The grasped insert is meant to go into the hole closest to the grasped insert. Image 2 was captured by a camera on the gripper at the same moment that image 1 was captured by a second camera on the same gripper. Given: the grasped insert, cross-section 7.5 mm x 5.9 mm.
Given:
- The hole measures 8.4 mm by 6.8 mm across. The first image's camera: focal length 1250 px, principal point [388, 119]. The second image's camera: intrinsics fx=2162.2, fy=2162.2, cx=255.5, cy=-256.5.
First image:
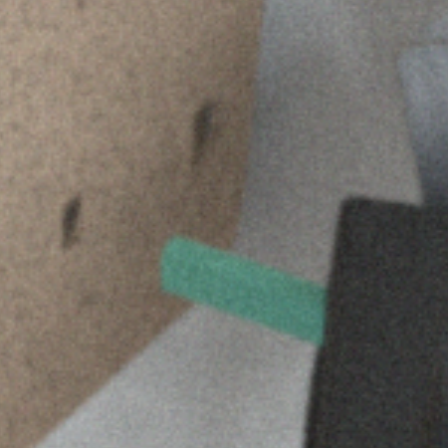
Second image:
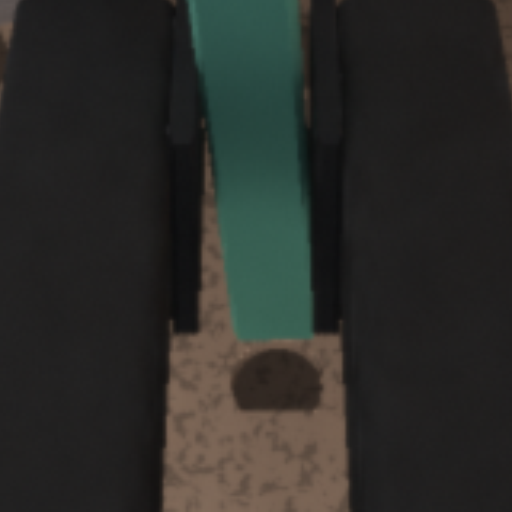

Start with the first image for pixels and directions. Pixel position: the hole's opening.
[74, 221]
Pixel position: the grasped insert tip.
[169, 262]
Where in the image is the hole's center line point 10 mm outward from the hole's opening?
[134, 245]
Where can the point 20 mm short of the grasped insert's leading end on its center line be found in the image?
[300, 308]
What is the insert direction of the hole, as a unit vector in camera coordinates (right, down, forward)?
[-0.90, -0.30, 0.31]
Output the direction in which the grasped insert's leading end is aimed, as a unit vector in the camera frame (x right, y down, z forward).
[-0.91, -0.26, 0.31]
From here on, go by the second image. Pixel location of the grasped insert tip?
[275, 316]
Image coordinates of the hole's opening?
[277, 382]
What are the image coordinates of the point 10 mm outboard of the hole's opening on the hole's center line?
[276, 337]
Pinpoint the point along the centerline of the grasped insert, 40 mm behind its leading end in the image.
[250, 72]
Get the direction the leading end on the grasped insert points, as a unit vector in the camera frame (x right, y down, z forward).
[0.05, 0.64, 0.77]
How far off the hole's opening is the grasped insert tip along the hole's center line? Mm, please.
16 mm
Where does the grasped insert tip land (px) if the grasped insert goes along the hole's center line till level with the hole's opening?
[277, 391]
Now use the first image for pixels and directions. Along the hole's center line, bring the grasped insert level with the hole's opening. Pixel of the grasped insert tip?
[71, 224]
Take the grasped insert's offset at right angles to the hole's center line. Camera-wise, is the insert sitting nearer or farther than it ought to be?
nearer
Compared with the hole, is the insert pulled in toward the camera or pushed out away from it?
Pulled in
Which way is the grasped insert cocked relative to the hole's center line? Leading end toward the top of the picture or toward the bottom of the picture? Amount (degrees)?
down, 2 degrees
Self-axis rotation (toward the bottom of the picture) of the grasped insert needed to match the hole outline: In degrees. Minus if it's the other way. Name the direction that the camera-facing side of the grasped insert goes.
0
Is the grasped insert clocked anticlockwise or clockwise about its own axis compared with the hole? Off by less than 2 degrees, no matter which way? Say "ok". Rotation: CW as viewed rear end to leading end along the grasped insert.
ok
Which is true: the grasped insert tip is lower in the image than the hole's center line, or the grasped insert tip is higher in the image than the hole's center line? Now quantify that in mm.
lower, 1 mm
